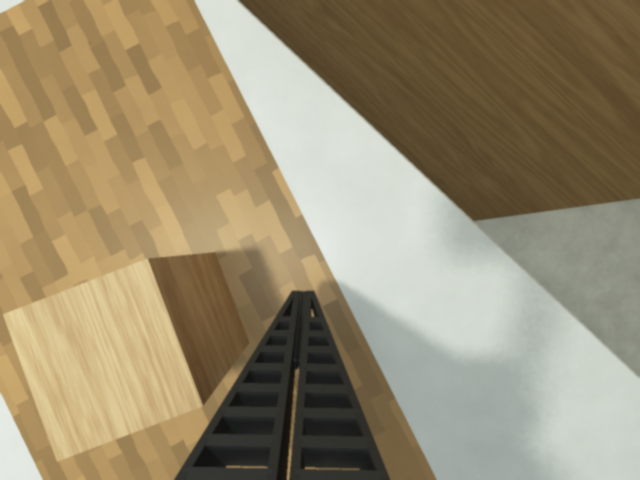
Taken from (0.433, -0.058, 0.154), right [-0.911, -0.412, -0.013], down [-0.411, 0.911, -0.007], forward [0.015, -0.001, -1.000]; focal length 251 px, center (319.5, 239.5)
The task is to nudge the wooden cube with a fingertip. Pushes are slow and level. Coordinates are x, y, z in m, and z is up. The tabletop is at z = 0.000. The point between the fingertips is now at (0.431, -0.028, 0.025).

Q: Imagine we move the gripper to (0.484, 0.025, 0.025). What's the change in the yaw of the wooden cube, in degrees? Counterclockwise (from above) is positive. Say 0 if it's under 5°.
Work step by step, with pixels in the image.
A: The push goes from (303, 295) to (167, 346).
In the image, it goes mostly left.
The center of mass is at (155, 331). Projected to the push's height, it's at (161, 328).
The push's line passes below the center of mass.
Pushing left, below the center of mass, turns it clockwise.
Answer: -58

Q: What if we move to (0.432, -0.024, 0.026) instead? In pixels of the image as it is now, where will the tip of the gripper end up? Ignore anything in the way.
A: (298, 302)
